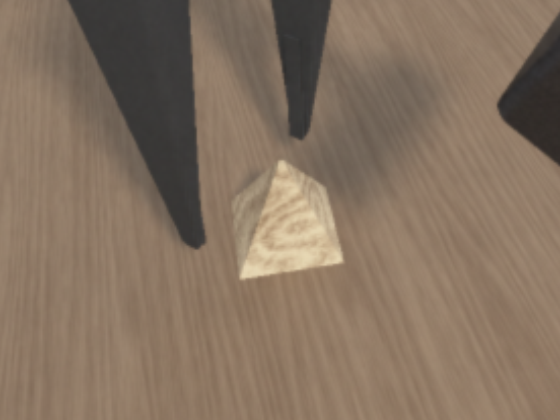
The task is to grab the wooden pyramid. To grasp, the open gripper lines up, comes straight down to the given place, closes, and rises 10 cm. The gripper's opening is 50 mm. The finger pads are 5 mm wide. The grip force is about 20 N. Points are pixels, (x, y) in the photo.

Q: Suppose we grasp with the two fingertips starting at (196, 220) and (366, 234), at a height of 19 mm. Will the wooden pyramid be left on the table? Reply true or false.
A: true
